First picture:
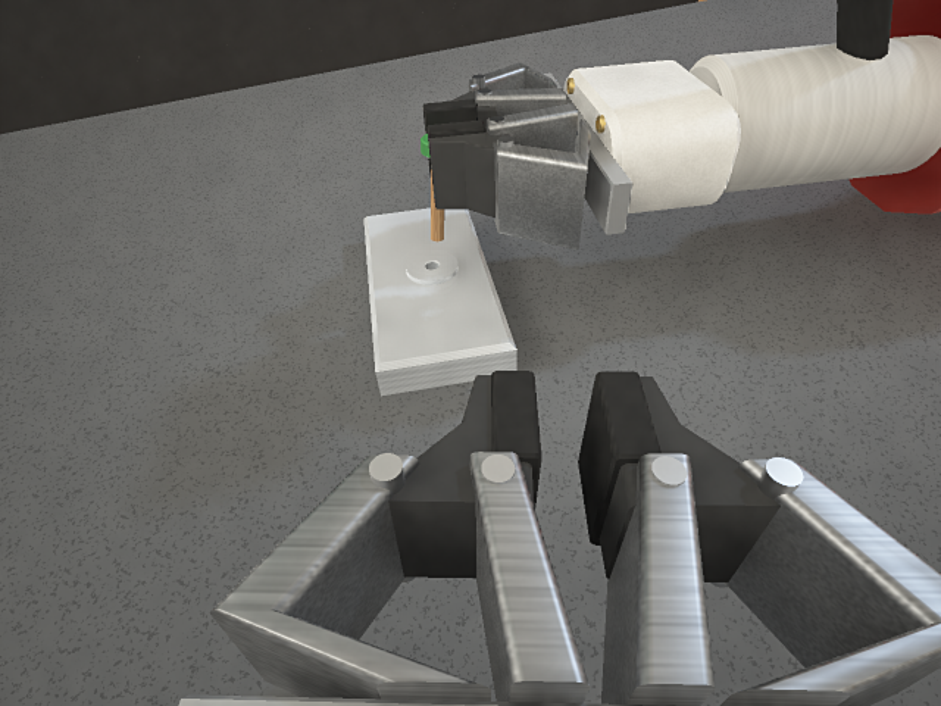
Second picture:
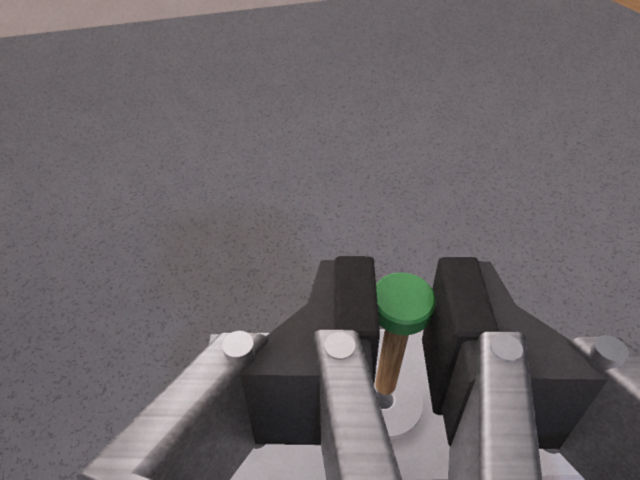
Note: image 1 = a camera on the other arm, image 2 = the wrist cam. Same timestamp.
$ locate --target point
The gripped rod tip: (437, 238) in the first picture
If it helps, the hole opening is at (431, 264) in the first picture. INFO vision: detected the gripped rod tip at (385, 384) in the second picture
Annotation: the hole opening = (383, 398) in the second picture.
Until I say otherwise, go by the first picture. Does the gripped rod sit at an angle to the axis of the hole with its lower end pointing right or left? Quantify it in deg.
Left, 6°
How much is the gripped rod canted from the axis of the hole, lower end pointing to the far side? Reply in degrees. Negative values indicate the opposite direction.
-1
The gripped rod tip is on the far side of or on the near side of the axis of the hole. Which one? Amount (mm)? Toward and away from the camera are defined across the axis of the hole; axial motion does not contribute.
Near side, 0.5 mm
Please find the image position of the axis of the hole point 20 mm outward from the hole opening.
(426, 218)
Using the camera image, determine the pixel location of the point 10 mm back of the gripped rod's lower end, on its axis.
(437, 213)
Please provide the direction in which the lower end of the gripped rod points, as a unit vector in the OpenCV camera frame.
[-0.05, 0.73, 0.68]
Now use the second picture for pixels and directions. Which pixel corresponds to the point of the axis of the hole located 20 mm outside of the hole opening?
(389, 354)
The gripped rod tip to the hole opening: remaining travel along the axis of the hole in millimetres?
12.0 mm
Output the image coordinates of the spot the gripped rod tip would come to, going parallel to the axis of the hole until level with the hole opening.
(382, 409)
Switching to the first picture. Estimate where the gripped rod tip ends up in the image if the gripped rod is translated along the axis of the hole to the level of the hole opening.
(440, 264)
